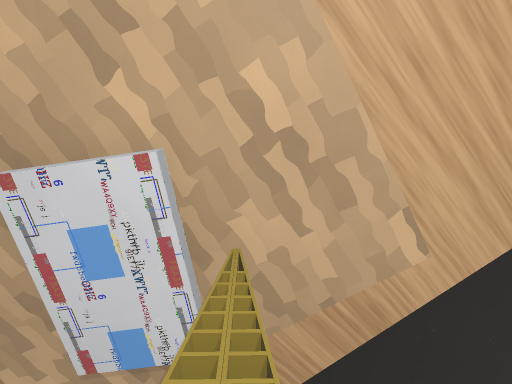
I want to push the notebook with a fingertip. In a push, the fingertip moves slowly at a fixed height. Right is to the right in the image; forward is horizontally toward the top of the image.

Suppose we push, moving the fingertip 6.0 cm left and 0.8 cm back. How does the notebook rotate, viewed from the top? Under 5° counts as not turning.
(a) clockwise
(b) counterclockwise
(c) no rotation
c

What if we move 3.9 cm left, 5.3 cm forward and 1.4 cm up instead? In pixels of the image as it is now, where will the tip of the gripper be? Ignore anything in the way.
[160, 187]
